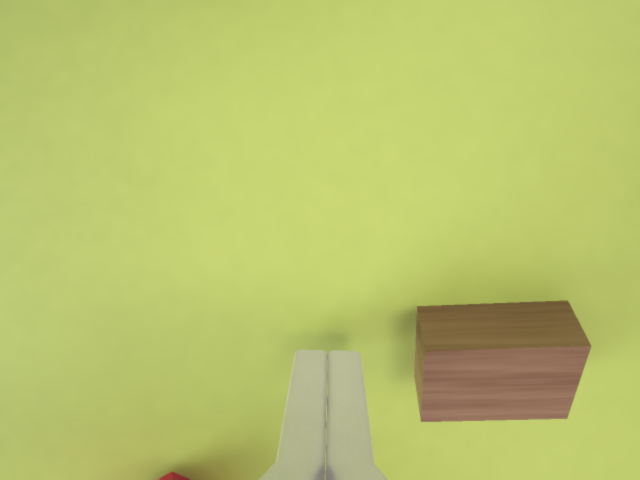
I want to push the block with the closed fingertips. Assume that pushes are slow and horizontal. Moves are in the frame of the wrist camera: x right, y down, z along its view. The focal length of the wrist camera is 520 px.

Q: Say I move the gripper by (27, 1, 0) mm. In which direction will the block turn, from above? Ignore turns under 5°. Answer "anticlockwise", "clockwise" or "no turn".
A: no turn
